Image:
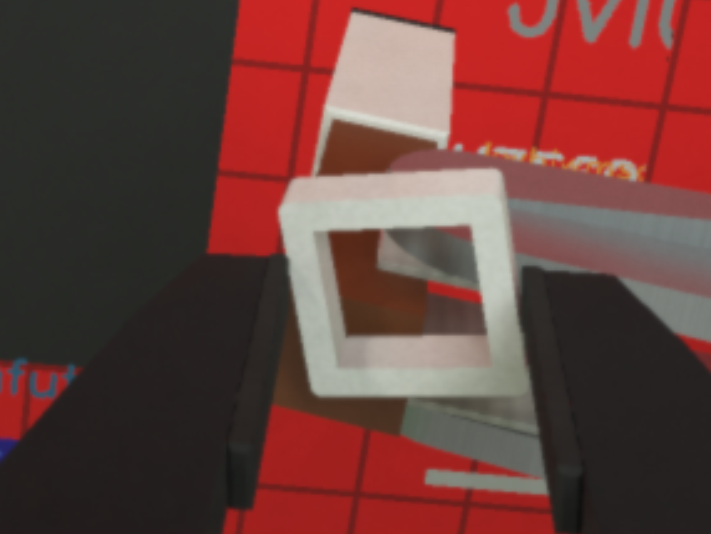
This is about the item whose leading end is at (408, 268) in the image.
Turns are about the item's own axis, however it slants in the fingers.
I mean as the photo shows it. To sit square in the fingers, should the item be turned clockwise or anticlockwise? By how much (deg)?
9.0 degrees clockwise

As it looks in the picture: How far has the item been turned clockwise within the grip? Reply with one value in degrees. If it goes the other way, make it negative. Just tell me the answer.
-9.0

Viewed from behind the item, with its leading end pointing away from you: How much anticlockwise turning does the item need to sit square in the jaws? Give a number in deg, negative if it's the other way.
-9.0

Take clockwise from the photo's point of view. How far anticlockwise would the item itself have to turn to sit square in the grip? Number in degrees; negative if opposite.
-9.0
